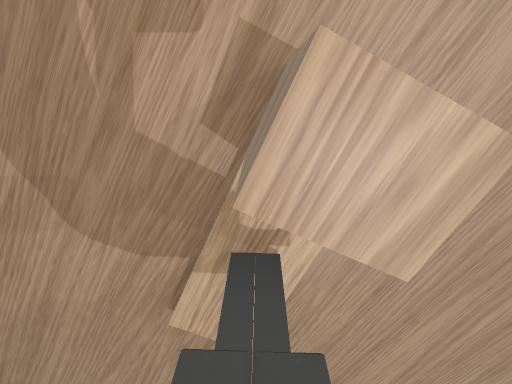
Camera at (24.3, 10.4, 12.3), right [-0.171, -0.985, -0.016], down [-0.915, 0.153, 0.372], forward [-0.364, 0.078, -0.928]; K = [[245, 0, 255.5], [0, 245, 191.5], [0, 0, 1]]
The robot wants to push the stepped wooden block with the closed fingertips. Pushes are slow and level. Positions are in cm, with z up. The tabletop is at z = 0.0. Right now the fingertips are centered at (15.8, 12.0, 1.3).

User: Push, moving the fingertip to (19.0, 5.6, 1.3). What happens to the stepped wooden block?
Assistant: It slides, and turns counterclockwise by about 15° (seen from above).
